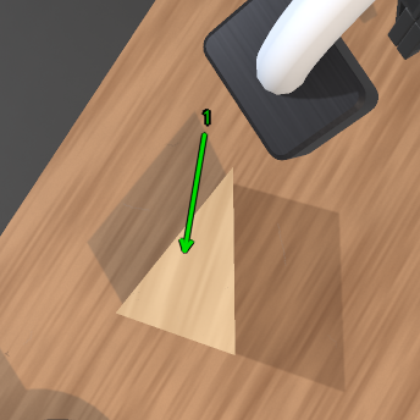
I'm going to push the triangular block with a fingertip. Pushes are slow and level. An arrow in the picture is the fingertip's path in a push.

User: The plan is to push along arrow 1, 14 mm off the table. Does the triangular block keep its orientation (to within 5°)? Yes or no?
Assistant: No
